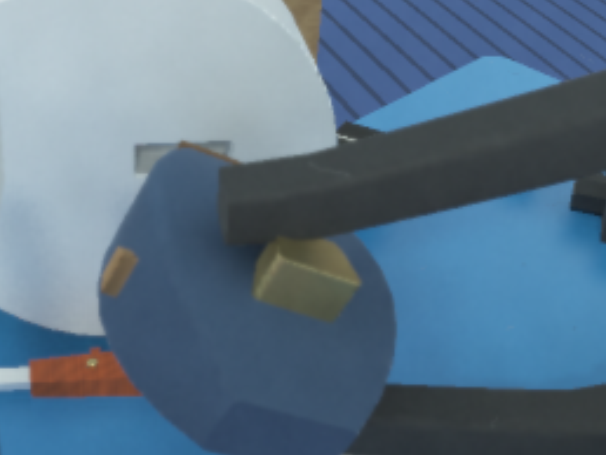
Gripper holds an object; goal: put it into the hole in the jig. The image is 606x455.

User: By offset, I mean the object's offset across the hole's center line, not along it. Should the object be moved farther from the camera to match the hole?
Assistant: Yes
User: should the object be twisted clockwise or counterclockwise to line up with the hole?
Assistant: counterclockwise
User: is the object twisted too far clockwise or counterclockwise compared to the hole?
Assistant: clockwise
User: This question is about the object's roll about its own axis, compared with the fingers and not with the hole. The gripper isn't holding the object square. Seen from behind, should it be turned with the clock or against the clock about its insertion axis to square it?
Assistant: It should be turned against the clock.
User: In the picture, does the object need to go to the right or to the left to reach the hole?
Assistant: It needs to go to the left.
